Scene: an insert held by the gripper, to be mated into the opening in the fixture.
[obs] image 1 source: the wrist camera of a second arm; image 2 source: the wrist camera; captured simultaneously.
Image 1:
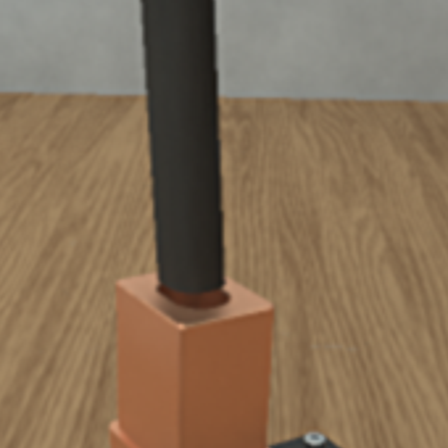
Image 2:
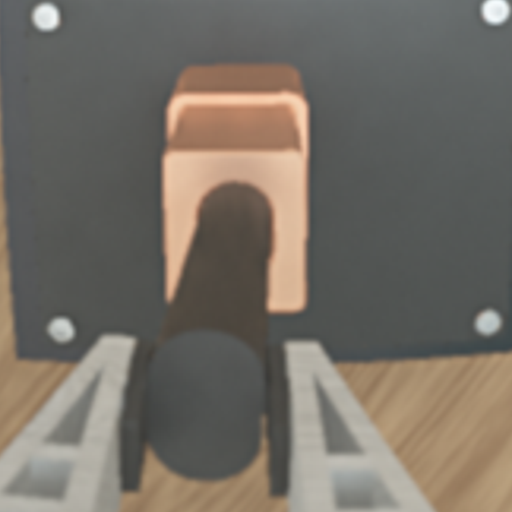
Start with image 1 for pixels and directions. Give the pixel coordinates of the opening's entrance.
(193, 292)

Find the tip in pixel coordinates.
(191, 281)

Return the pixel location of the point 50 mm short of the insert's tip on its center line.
(179, 50)

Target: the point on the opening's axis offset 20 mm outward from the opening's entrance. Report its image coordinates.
(194, 206)

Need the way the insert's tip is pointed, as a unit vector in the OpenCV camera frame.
[0.06, 0.94, 0.34]

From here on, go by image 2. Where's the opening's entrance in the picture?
(235, 234)

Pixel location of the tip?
(235, 233)

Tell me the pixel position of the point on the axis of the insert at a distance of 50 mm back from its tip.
(218, 331)

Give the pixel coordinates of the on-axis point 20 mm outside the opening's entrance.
(233, 276)

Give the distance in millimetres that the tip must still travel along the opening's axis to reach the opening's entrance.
2 mm

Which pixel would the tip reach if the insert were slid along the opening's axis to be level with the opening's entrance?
(235, 228)

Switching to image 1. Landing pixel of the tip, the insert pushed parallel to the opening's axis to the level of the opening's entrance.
(190, 290)

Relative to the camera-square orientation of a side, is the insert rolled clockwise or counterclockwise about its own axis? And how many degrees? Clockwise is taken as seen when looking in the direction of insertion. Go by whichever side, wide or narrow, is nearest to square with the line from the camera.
counterclockwise, 27°

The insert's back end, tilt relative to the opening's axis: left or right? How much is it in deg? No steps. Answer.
left, 4°

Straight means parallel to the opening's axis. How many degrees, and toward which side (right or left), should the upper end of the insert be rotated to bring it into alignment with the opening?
4° to the right

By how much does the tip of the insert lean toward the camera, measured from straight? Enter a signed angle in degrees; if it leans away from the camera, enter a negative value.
3°

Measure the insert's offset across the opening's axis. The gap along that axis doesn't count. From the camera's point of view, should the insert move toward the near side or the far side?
Toward the near side.

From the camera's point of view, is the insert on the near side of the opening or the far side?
The far side.

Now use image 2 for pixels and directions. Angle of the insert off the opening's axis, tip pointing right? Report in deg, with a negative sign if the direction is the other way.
2

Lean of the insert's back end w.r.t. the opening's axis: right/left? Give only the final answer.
left
